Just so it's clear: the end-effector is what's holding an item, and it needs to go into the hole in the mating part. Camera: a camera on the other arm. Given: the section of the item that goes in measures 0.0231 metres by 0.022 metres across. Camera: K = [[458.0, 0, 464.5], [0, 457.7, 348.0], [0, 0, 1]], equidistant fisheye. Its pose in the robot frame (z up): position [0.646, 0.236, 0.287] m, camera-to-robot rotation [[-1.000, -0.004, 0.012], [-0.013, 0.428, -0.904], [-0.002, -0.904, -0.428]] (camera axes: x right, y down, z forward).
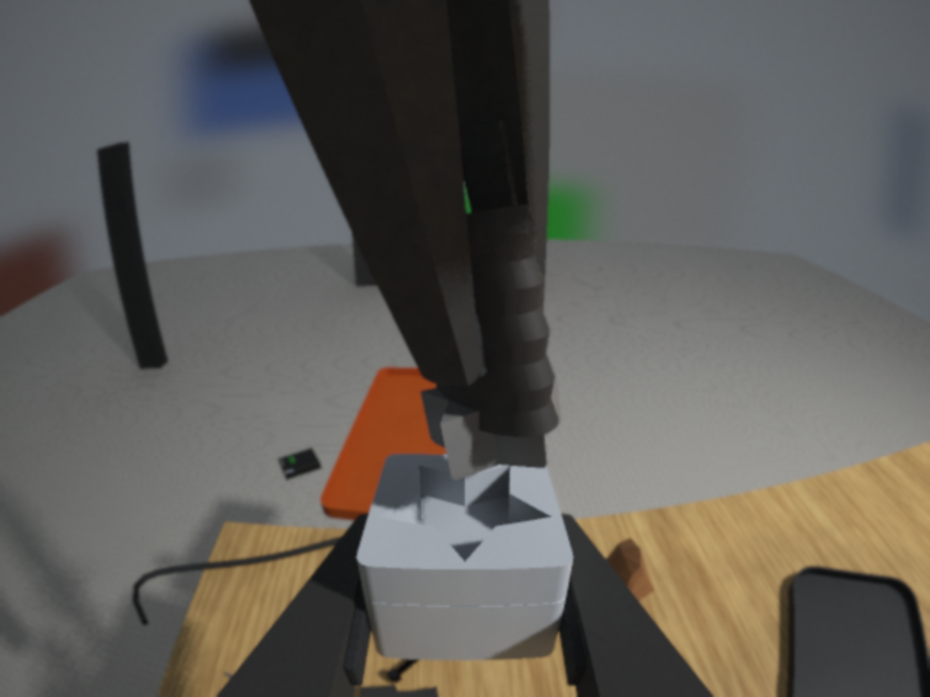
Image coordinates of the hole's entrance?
[464, 502]
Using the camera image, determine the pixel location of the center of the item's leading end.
[497, 445]
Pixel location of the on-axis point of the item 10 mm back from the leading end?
[488, 390]
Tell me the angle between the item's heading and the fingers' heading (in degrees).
0°
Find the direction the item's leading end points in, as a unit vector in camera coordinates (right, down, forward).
[0.16, 0.94, 0.29]
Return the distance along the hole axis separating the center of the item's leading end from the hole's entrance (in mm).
10 mm
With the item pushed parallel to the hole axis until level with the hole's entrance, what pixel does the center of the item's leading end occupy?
[495, 494]
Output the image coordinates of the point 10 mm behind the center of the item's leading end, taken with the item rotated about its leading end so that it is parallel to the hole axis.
[498, 390]
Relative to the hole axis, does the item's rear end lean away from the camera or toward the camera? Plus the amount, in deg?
0°
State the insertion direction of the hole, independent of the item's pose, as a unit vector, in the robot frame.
[0.00, 0.15, -0.99]
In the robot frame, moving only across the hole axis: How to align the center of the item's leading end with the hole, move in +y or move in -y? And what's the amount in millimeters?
+y, 3 mm
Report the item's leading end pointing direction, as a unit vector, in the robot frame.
[-0.16, 0.14, -0.98]
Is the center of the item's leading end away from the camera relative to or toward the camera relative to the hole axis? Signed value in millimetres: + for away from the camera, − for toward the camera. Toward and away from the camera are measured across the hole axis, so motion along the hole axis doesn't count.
3
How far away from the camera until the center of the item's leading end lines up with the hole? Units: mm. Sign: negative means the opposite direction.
-3
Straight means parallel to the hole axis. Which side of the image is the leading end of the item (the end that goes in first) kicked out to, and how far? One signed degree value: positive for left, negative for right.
-9°
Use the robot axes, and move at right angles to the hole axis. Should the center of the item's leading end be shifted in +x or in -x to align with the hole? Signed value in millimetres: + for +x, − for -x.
5
